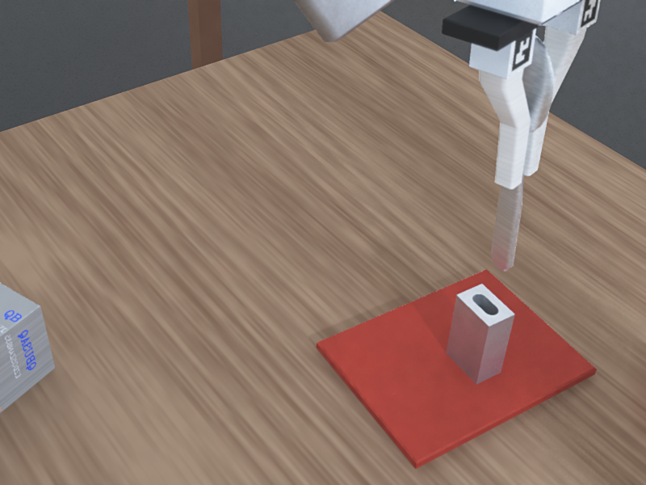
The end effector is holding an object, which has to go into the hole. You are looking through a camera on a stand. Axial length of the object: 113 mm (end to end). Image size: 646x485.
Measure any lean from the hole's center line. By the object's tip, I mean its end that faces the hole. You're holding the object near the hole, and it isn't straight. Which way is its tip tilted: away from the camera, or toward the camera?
toward
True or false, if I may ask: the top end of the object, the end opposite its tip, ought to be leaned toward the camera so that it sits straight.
True
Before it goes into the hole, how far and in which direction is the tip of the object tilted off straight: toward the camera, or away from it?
4° toward the camera
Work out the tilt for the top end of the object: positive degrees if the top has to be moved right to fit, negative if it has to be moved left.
+3°
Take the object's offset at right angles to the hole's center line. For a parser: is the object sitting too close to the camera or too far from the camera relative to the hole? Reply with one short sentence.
It is too close to the camera.
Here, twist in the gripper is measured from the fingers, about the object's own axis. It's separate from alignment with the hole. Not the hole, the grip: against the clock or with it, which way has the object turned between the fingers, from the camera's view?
with
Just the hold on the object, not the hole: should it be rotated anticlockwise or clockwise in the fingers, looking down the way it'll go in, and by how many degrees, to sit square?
Anticlockwise, 15°
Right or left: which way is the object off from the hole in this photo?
It's off to the right.
